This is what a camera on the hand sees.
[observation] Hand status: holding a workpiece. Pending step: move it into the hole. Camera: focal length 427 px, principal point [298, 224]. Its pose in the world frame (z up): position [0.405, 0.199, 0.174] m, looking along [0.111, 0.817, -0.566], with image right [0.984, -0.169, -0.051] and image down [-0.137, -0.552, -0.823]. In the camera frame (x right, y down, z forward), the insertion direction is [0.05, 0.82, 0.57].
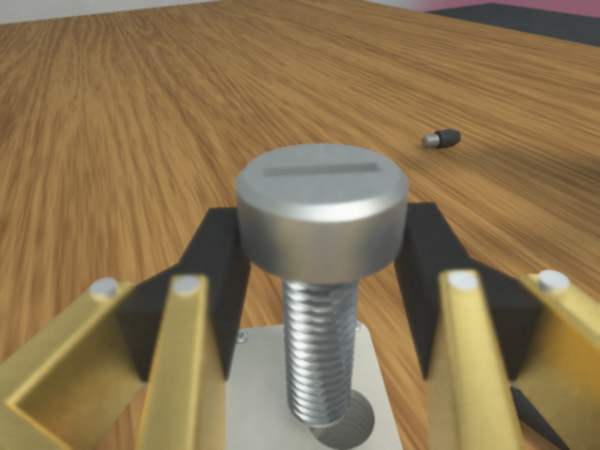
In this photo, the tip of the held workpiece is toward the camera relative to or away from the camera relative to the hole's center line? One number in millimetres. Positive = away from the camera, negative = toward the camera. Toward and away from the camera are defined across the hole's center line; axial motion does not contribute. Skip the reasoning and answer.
+0.5
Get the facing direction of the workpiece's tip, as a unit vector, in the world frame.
[-0.05, -0.07, -1.00]
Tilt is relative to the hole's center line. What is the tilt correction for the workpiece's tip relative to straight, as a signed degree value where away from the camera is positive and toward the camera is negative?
+4°
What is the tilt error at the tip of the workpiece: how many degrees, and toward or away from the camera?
4° toward the camera
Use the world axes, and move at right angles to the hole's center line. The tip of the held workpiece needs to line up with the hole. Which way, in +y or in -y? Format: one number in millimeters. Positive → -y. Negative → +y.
+1.9
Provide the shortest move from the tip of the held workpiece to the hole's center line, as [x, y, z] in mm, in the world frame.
[6.5, -1.9, 0.0]
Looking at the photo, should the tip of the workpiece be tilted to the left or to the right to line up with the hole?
To the right.
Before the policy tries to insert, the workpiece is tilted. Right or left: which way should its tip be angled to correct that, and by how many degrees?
Right, 2 degrees
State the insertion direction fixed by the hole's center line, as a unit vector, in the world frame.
[0.00, 0.00, -1.00]
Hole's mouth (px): [340, 416]
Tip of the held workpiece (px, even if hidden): [318, 401]
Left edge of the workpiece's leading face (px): [289, 400]
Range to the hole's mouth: 14.9 cm
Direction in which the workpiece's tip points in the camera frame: [0.02, 0.86, 0.50]
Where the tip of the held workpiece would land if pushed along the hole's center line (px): [319, 414]
